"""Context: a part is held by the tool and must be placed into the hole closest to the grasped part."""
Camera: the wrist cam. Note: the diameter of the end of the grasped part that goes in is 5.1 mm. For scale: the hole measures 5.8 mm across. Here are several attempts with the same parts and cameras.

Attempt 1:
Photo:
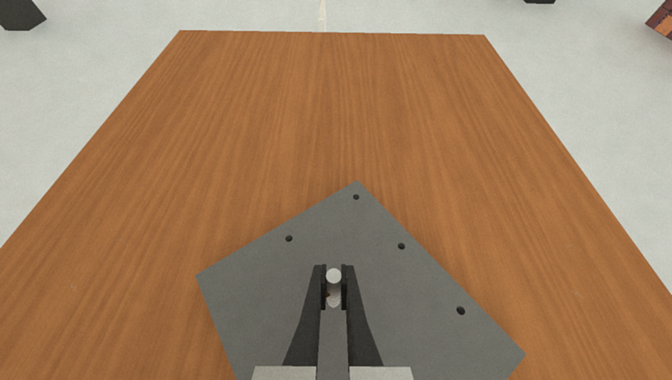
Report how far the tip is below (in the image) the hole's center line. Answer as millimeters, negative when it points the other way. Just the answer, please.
3.3
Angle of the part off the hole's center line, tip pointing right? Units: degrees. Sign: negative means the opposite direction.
0
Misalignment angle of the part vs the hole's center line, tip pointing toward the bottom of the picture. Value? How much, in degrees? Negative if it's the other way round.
5

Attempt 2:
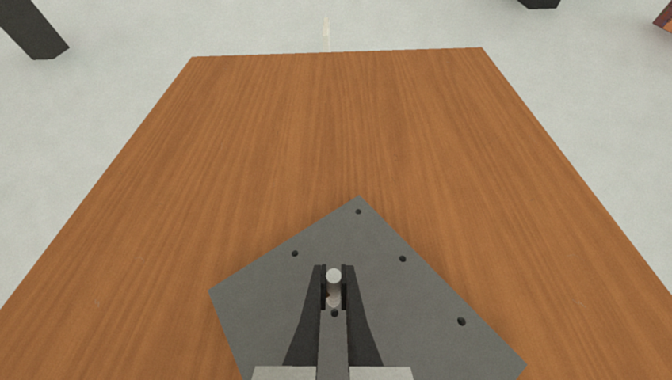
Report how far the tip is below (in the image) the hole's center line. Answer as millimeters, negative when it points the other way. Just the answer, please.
-1.5
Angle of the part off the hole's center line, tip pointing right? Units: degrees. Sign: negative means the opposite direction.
-3
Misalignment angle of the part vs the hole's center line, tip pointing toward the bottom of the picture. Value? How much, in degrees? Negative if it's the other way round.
2

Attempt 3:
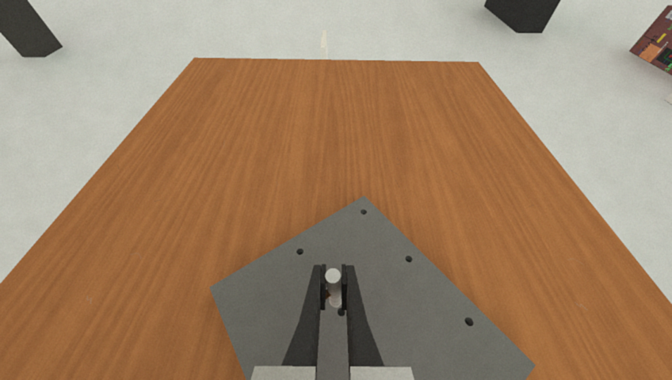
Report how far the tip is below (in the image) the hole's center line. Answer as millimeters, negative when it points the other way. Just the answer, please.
-0.9
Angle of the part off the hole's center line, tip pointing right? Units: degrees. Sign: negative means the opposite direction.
3
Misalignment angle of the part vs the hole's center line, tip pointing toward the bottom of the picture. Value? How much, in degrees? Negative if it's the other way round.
0

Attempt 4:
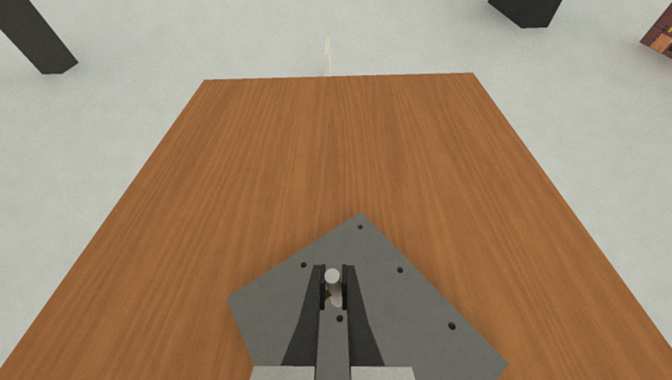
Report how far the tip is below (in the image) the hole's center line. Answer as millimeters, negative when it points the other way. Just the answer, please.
2.1
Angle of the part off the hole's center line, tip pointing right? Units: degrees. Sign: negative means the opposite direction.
3
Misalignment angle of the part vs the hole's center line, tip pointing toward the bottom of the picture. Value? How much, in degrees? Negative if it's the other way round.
0

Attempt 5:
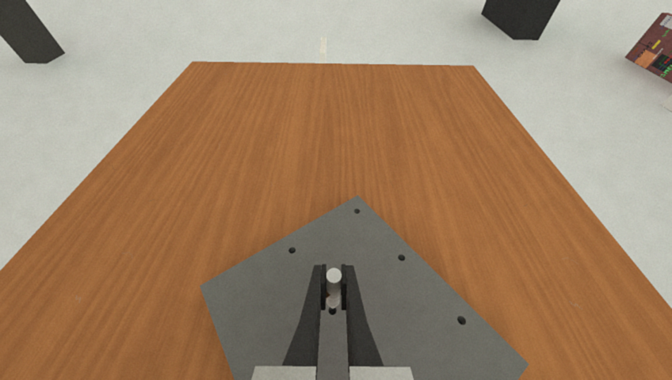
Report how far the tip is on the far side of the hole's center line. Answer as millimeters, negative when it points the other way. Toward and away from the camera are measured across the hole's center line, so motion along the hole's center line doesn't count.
0.0
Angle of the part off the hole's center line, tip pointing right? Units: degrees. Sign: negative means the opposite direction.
-1
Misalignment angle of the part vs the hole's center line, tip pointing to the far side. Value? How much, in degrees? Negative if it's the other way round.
0

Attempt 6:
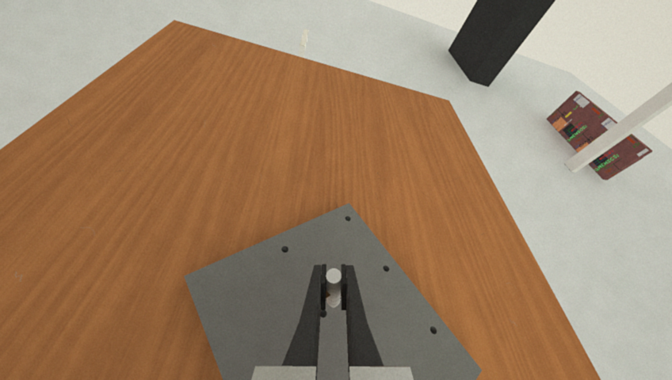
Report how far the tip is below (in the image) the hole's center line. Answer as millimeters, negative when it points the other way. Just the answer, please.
-0.5
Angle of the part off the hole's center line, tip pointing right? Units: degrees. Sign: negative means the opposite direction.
15

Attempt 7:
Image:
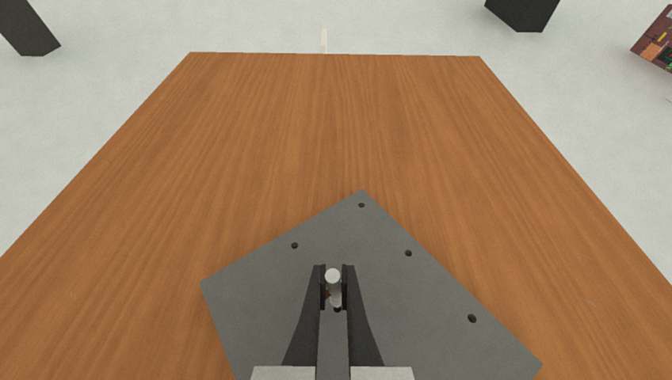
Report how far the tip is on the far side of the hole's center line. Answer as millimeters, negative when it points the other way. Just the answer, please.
1.4
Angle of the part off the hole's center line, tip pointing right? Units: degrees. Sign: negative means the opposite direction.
4

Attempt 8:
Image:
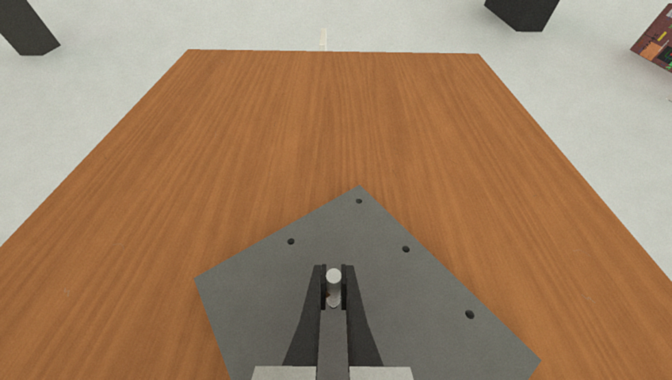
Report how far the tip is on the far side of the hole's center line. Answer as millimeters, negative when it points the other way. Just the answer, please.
0.0
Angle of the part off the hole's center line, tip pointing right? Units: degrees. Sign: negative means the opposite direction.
0
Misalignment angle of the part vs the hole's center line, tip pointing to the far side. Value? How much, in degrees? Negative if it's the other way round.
0
